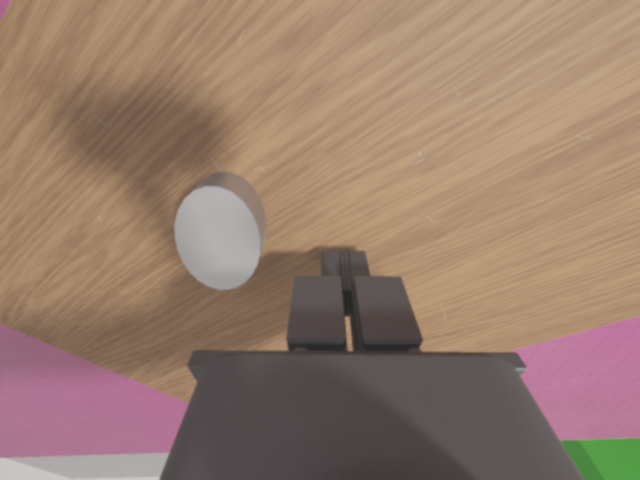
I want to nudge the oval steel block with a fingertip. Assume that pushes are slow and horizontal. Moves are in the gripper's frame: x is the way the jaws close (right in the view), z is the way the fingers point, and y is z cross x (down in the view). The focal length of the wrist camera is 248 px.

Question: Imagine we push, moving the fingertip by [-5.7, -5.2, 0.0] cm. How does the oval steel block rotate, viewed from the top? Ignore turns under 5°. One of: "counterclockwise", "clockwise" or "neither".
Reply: counterclockwise

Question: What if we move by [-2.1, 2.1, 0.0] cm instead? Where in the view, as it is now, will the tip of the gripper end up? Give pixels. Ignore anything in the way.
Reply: [304, 290]
